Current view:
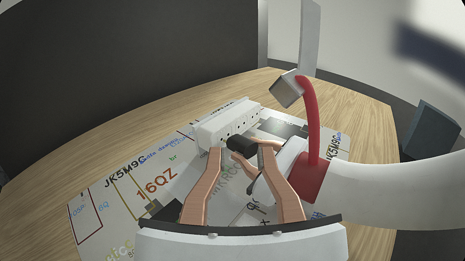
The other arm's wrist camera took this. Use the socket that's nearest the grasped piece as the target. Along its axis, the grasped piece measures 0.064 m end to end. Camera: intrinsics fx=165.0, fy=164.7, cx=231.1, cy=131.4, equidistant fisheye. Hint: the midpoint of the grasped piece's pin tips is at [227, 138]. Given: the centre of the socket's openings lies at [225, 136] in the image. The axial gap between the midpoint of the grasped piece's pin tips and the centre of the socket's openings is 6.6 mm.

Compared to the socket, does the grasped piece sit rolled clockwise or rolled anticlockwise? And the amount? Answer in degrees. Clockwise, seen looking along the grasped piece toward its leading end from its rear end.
Unclear from this view: probably between 9.0° clockwise and 25.0° anticlockwise. A closer look or another angle would help.

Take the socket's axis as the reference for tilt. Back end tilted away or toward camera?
toward

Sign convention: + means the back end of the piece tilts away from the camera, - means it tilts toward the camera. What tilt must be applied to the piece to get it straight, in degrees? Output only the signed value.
+17.0

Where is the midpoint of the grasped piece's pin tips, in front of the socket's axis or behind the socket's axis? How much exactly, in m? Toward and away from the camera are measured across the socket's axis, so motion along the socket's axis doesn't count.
Can't tell exactly from this view: probably between 0.007 m in front and 0.007 m behind. I'd look again from closer, or from another side.

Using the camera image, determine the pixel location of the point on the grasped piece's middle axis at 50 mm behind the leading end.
[245, 147]

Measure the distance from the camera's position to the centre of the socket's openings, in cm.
30.5 cm

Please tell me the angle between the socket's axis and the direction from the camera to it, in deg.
56.5°

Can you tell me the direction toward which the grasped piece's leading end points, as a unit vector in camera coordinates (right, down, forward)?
[-0.59, -0.28, 0.76]

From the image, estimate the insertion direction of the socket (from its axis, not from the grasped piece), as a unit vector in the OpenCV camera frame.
[-0.78, -0.34, 0.53]

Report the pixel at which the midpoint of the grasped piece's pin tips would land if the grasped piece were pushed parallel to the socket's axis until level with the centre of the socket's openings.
[225, 136]

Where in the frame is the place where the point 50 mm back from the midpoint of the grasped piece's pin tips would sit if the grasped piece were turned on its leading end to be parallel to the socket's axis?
[250, 148]
